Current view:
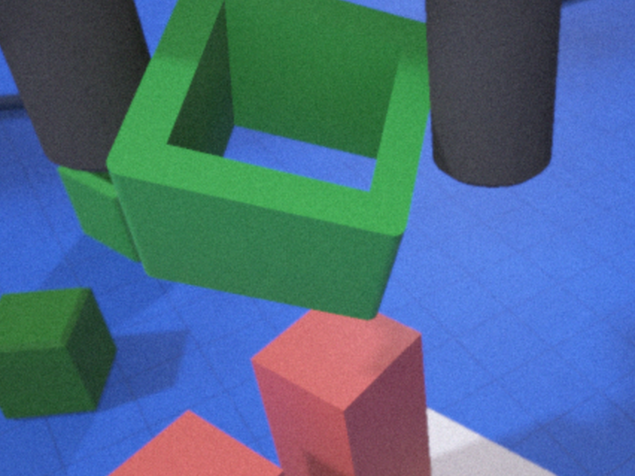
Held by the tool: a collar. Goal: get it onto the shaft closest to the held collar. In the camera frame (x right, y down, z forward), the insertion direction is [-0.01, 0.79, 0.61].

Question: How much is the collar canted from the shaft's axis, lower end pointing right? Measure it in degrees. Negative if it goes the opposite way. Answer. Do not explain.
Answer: -7

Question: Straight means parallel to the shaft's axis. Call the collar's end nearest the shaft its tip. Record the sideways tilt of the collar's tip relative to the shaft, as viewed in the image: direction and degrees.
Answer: Left, 7°

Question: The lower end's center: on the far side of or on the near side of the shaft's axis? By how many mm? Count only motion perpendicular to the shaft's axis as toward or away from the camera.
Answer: near side, 2.1 mm

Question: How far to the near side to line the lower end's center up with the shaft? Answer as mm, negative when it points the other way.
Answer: -2.1

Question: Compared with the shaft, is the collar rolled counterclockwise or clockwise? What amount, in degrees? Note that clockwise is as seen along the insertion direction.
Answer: counterclockwise, 29 degrees

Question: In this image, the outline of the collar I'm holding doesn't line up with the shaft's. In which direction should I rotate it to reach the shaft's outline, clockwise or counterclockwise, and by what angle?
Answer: Clockwise, 29°.

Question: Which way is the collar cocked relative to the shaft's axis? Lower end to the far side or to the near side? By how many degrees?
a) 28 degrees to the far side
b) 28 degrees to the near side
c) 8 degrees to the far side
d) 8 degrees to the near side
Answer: a

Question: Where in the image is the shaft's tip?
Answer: [337, 345]

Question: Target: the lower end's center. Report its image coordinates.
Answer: [289, 203]

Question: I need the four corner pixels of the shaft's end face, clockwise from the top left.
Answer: [250, 358], [333, 291], [421, 333], [343, 410]

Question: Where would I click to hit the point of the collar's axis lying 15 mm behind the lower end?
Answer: [292, 124]

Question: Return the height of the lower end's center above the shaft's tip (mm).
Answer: 25.1 mm

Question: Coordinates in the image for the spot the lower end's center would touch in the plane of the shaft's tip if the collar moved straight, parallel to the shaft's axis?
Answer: [320, 360]

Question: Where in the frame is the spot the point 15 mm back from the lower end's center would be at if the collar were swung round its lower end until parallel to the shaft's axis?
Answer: [265, 77]
